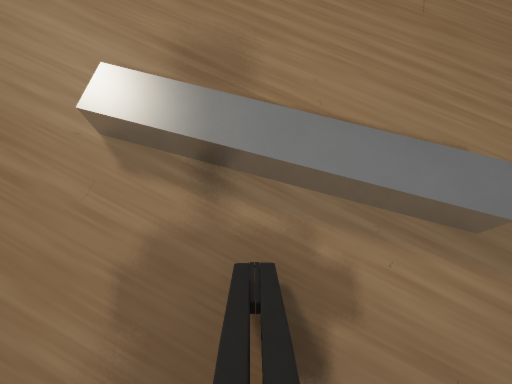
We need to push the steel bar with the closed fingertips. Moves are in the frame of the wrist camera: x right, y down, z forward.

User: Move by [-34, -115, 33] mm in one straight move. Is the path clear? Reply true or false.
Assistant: false

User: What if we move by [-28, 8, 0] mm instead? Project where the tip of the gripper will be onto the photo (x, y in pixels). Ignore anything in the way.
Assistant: [190, 285]
